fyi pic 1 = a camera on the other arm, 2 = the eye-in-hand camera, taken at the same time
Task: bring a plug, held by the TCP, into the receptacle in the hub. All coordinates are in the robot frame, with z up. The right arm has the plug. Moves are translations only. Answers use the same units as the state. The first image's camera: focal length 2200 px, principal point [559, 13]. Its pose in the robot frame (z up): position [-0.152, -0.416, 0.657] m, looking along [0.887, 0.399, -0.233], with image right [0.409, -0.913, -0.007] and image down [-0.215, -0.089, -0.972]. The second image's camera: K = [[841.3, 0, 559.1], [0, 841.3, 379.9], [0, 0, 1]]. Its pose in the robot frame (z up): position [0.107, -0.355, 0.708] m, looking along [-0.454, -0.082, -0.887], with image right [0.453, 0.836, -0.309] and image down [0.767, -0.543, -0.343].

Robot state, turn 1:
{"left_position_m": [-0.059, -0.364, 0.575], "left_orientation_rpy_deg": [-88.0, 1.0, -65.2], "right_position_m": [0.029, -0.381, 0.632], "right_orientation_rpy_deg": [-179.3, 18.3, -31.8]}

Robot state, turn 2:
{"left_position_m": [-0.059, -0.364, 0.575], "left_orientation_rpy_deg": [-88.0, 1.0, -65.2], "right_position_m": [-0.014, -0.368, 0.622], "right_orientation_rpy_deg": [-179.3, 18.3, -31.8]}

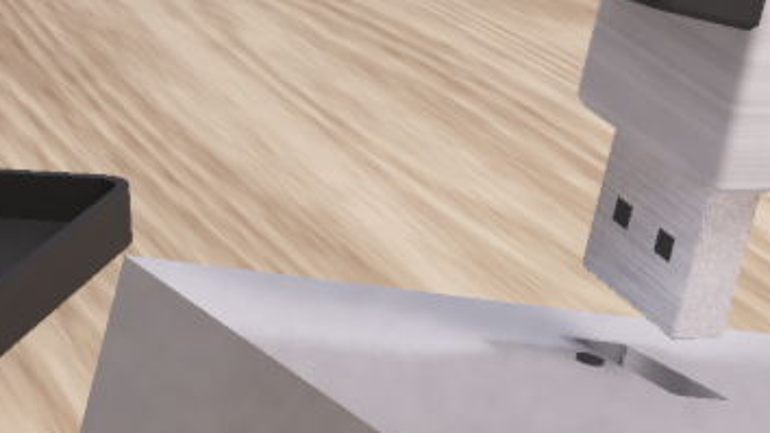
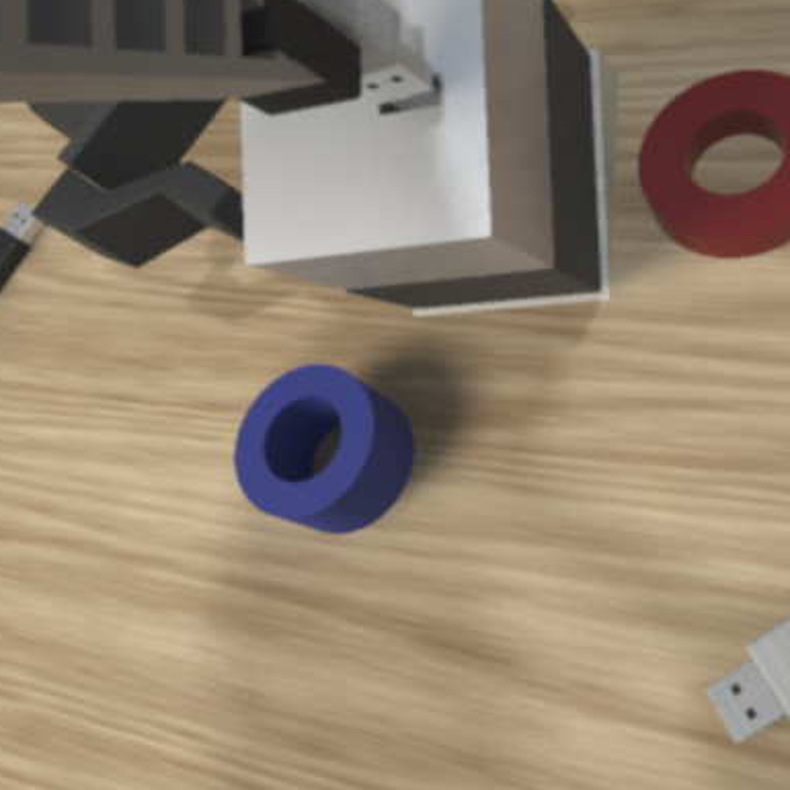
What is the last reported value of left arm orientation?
[-88.0, 1.0, -65.2]

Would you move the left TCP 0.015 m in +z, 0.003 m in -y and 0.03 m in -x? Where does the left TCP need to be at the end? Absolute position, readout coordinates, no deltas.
[-0.089, -0.367, 0.590]

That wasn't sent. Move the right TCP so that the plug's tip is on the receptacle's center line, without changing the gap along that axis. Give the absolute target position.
[-0.015, -0.369, 0.622]
